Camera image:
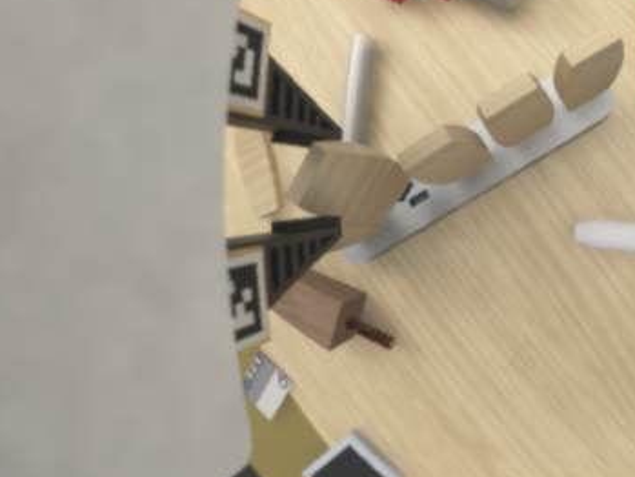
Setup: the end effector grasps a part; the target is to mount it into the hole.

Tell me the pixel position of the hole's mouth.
(418, 198)
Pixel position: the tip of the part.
(406, 191)
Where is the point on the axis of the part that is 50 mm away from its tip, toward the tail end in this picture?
(321, 177)
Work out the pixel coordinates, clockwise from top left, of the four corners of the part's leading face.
(408, 179), (414, 183), (403, 203), (397, 198)
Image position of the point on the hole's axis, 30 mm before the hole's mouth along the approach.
(382, 197)
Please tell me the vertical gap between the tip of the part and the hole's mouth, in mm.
9.8 mm
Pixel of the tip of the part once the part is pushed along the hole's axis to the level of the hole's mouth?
(416, 192)
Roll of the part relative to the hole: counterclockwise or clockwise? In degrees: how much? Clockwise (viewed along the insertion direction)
Counterclockwise, 28°
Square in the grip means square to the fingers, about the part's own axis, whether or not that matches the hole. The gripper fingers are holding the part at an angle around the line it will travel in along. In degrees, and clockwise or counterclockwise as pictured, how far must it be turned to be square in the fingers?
32 degrees, counterclockwise
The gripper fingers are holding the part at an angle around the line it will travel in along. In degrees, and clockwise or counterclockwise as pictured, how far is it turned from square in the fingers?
32 degrees, clockwise
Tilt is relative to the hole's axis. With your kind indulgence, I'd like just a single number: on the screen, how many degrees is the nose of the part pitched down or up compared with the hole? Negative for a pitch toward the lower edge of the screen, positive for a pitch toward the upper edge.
-2°
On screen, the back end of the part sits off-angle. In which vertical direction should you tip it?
Down
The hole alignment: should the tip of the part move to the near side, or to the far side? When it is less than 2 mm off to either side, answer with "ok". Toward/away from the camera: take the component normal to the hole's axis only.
ok
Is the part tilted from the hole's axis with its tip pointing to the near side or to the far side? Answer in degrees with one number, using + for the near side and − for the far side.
0
